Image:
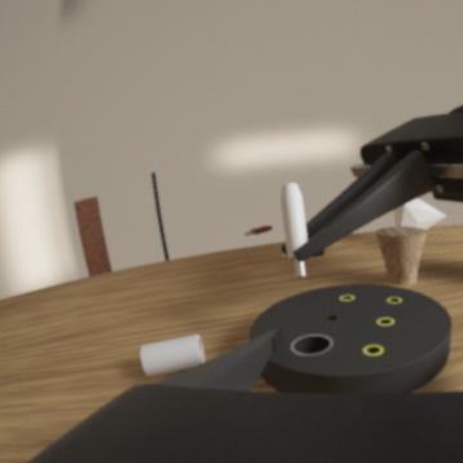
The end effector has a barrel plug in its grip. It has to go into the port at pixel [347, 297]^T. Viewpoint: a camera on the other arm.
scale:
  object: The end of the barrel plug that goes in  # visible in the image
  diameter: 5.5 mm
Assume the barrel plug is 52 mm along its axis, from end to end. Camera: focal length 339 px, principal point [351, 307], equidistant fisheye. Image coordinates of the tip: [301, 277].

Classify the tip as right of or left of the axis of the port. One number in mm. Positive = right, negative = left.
-24.7
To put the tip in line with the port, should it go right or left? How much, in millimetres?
Right, 24.7 mm
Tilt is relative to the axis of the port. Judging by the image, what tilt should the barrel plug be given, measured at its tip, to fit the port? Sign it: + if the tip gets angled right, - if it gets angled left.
-2.9°
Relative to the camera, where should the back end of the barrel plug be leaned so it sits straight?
Toward the camera
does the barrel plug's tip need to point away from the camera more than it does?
yes
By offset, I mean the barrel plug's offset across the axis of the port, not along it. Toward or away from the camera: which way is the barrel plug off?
Toward the camera
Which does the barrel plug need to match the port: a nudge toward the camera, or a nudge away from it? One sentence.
It needs a nudge away from the camera.
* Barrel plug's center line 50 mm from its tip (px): [290, 188]
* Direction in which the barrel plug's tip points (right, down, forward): [0.14, 0.99, 0.09]
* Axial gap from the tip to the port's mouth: 19.5 mm
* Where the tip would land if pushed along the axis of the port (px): [305, 310]
